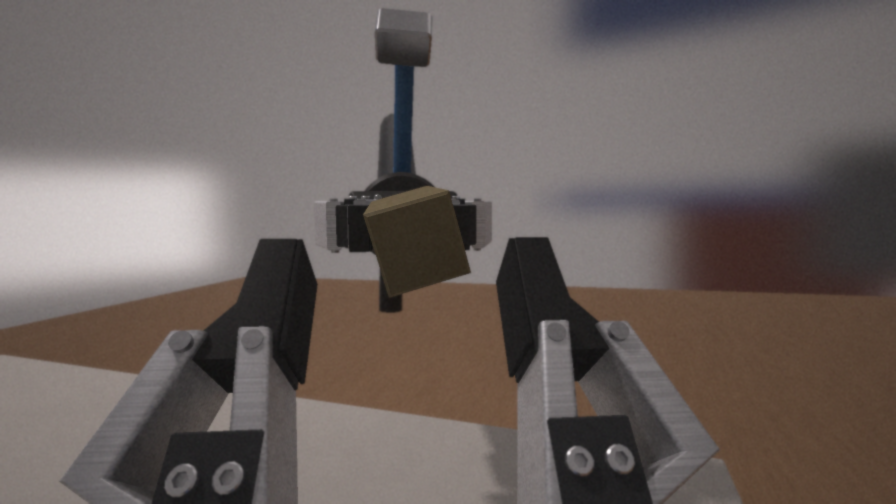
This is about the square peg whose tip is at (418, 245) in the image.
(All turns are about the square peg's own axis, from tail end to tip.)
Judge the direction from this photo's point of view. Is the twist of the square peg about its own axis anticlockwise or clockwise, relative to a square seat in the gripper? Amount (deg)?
Anticlockwise, 16°
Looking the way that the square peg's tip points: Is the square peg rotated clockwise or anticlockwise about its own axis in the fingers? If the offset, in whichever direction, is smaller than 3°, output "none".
Clockwise
